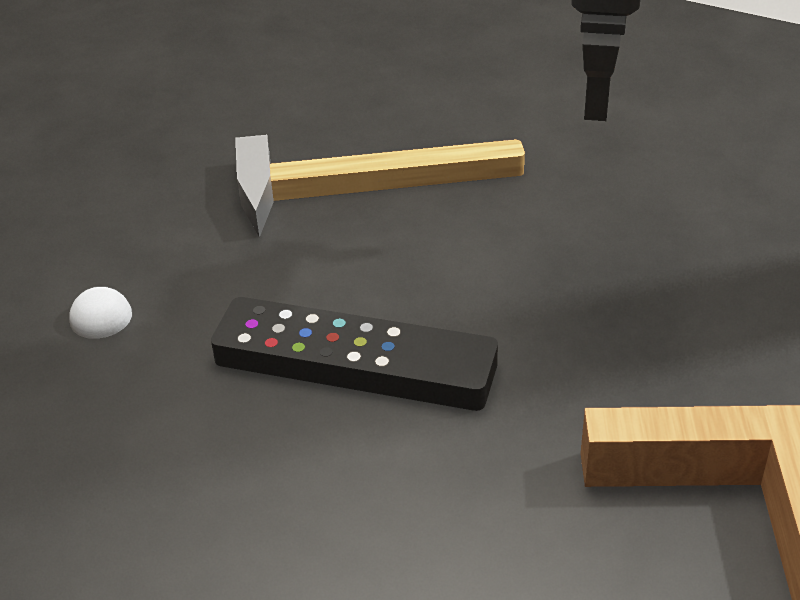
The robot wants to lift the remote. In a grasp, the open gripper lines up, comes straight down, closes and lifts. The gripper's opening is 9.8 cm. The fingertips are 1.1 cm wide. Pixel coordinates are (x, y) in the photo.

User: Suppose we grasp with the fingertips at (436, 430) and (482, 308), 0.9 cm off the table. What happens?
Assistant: It's held firmly, and lifts cleanly.
